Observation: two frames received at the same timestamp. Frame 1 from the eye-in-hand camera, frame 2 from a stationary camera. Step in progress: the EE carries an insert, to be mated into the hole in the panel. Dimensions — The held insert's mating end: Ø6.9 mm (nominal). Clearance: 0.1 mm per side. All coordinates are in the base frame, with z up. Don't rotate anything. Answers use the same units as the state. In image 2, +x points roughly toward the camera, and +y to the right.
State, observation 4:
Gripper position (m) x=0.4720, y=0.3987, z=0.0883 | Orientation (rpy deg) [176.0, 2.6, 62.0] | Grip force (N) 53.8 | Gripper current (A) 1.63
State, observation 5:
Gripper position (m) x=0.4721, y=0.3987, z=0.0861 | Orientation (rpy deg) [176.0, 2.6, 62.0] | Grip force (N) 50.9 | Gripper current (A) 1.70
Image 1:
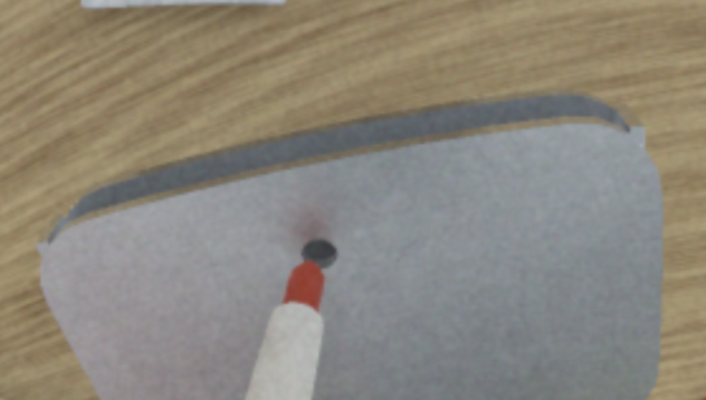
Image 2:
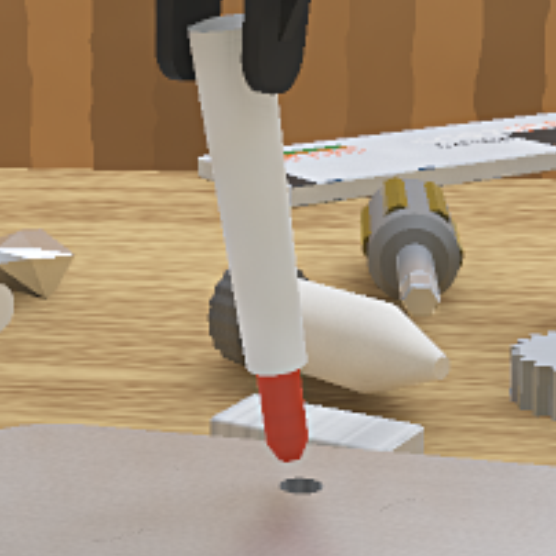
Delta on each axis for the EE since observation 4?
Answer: x=0.0001, y=0.0000, z=-0.0022
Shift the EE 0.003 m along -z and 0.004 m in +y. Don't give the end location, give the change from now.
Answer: x=0.0000, y=0.0040, z=-0.0030
